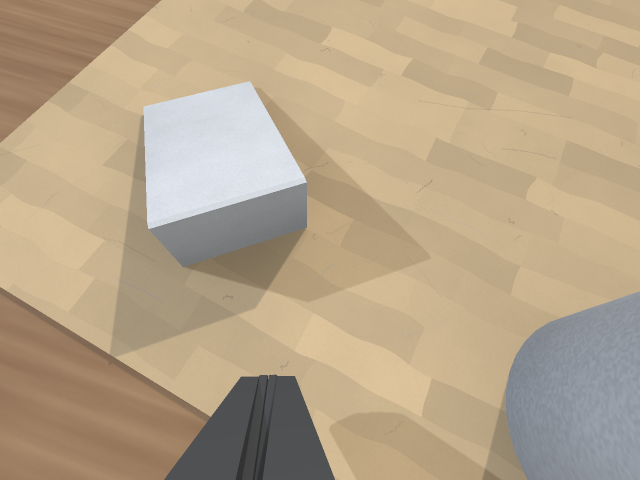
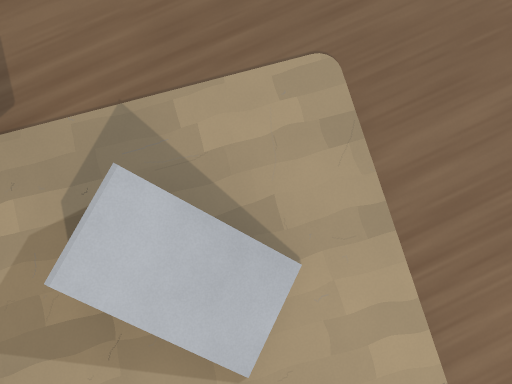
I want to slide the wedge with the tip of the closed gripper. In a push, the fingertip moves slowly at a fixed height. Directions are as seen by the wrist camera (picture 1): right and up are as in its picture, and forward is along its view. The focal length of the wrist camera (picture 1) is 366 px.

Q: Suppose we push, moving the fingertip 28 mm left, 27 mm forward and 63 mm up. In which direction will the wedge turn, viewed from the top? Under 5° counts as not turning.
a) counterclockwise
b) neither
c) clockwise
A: c

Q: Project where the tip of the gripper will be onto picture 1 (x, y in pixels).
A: (197, 168)
